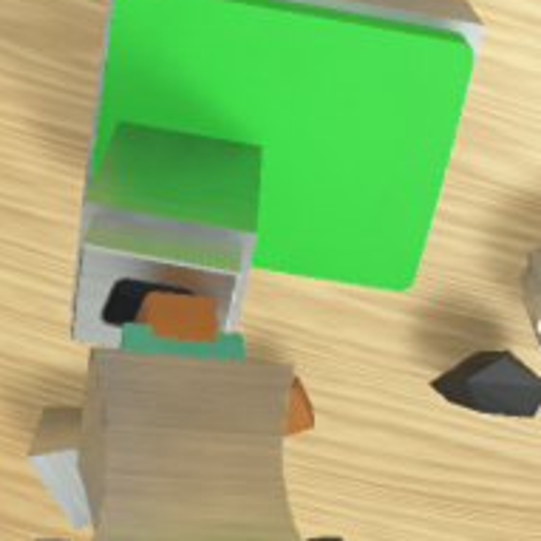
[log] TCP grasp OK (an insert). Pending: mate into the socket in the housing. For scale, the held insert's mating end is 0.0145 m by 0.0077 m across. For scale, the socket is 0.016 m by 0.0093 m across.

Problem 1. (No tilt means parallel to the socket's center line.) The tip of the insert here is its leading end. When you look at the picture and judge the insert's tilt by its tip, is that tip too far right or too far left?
The tip is too far left.

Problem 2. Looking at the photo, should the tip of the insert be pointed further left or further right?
It should be pointed further right.

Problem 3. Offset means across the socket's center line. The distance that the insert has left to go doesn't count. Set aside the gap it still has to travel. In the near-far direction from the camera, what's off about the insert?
It's too near the camera.

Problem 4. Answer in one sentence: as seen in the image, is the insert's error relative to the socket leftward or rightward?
Its error is rightward.
